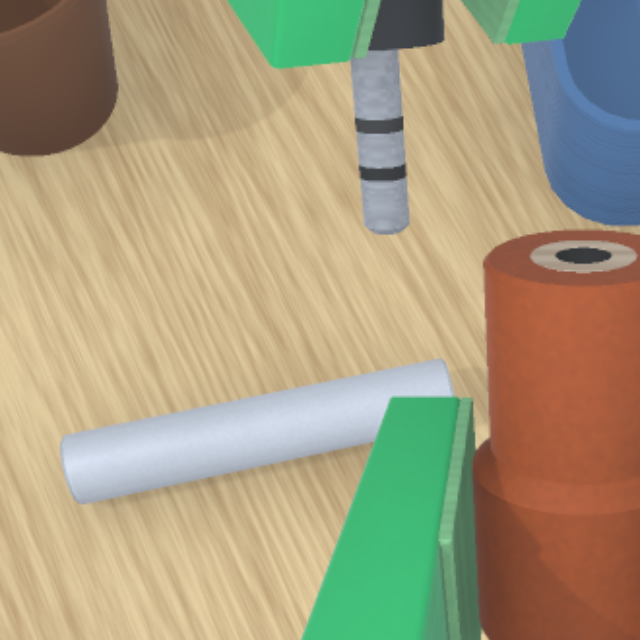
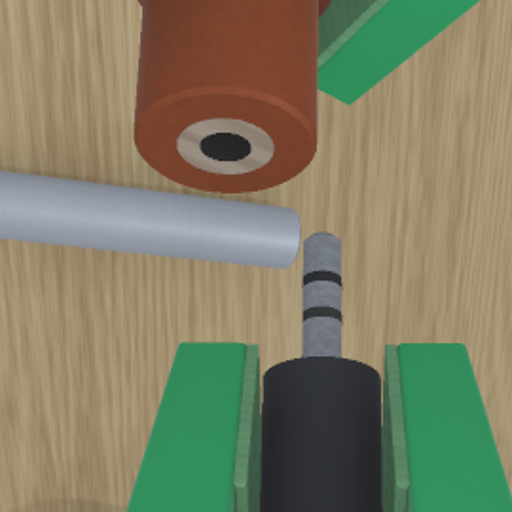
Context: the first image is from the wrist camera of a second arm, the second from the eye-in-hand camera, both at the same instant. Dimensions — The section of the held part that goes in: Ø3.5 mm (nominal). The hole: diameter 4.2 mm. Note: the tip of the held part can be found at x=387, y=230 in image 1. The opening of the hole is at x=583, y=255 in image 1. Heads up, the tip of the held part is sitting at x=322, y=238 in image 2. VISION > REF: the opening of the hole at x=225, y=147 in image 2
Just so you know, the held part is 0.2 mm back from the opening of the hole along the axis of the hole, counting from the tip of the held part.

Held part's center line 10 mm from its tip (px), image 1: x=377, y=97
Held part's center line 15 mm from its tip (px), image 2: x=321, y=390
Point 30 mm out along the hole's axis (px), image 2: x=211, y=508
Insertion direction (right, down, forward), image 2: [0.01, -0.93, 0.36]
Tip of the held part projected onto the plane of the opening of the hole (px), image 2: x=322, y=237
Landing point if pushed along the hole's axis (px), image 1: x=387, y=232

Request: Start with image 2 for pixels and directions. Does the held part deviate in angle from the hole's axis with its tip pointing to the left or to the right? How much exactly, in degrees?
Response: 0°

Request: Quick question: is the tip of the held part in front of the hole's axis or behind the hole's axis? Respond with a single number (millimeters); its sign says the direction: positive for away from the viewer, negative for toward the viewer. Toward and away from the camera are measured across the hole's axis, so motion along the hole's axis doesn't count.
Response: 14

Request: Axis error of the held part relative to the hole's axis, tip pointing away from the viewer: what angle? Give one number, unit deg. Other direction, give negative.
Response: 0
